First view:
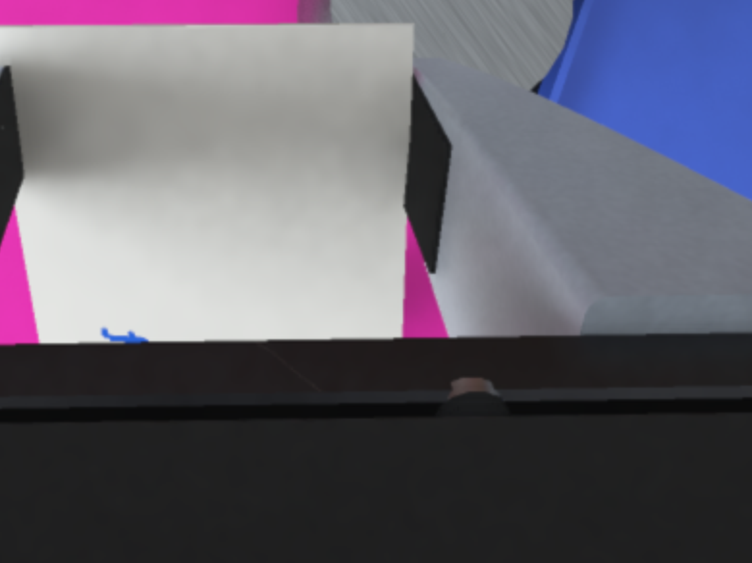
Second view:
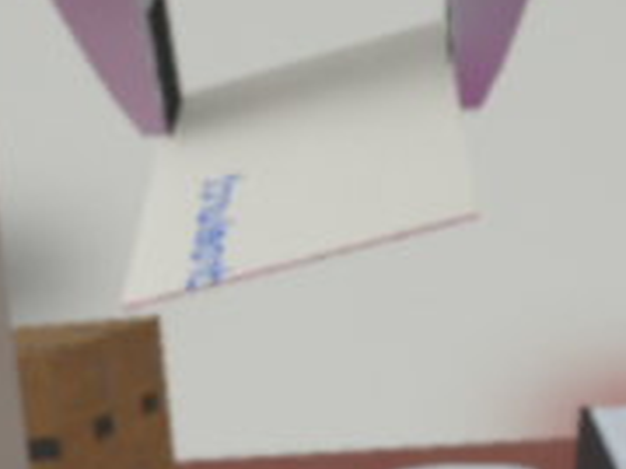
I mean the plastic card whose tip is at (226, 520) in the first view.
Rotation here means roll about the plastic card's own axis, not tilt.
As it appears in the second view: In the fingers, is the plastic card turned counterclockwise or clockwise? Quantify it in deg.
Counterclockwise, 10°
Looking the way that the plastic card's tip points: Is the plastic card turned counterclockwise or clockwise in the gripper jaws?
Clockwise
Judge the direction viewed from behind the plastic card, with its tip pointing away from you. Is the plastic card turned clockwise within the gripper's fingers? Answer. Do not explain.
Yes
